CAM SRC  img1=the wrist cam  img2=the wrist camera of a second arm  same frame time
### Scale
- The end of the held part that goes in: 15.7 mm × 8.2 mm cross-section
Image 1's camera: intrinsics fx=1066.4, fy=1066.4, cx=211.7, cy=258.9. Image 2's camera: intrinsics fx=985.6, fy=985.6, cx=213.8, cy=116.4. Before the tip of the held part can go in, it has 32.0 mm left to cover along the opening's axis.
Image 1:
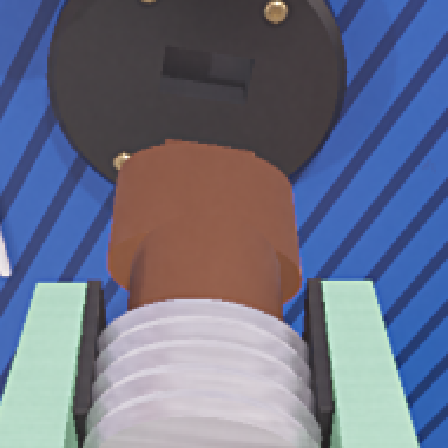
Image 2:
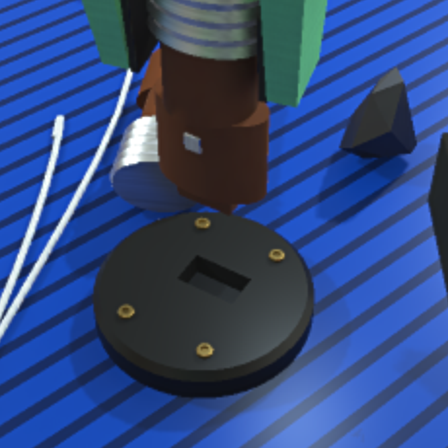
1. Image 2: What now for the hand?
It's lined up and straight, so push it straight in.
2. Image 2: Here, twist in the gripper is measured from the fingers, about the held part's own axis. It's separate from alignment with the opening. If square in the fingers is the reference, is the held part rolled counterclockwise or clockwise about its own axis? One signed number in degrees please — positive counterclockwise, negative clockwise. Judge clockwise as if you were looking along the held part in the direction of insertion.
-10
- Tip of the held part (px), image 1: [206, 163]
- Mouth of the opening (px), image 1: [206, 75]
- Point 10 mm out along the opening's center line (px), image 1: [206, 100]
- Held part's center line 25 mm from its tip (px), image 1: [205, 247]
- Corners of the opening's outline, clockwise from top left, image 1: [165, 45], [254, 59], [245, 105], [158, 92]
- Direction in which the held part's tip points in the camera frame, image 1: [0.00, -0.60, 0.80]
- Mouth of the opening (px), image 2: [214, 278]
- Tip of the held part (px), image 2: [212, 196]
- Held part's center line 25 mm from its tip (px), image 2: [211, 120]
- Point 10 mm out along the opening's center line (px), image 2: [213, 253]
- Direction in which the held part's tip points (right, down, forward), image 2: [0.01, 0.78, 0.63]
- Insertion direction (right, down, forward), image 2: [0.01, 0.78, 0.63]
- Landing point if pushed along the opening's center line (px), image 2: [213, 280]
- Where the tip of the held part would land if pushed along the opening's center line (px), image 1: [206, 79]
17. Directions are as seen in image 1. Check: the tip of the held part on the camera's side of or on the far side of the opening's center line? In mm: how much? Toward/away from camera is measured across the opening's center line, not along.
1 mm to the far side
